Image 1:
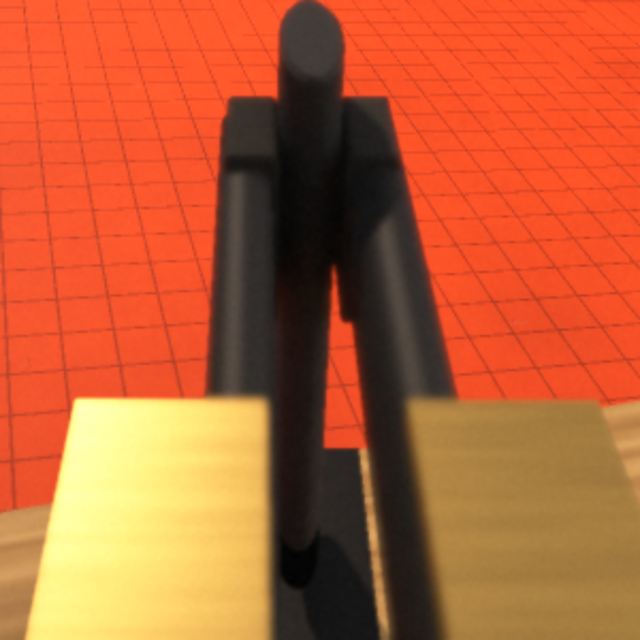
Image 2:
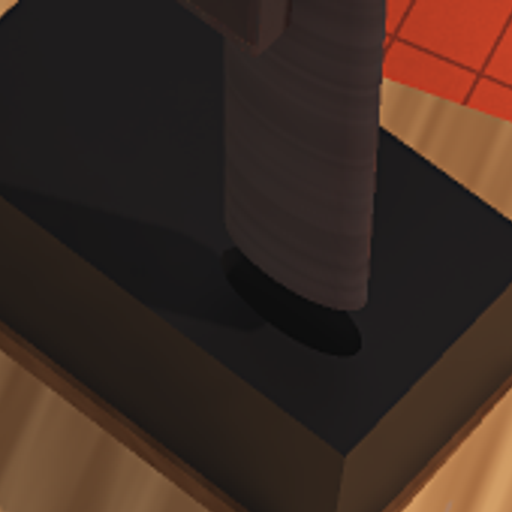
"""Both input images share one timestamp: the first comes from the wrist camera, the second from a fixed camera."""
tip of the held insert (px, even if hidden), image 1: (296,496)
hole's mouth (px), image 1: (295,533)
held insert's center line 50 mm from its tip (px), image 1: (303,282)
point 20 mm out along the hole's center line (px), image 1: (297,455)
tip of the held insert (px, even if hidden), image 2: (295,261)
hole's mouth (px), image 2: (290,301)
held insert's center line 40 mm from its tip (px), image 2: (301,71)
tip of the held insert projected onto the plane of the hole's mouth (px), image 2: (290,301)
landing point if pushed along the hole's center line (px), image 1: (295,533)
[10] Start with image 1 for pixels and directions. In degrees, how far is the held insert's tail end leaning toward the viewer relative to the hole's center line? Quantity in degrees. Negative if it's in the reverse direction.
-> 3
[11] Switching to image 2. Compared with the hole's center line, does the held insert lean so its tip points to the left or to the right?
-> right
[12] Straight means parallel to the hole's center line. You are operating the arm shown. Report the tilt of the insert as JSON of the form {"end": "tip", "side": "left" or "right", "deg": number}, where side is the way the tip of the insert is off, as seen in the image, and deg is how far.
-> {"end": "tip", "side": "right", "deg": 3}
